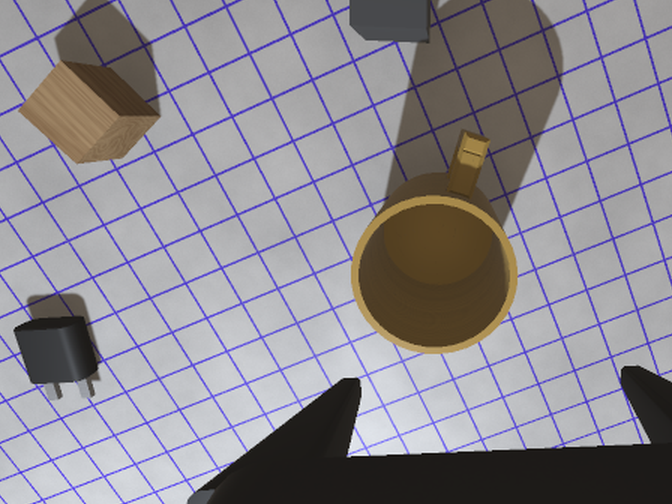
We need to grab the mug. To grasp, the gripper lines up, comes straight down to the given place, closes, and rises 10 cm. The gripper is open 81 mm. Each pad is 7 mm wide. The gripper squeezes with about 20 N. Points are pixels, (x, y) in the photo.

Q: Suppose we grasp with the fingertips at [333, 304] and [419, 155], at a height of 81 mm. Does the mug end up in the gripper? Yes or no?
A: No
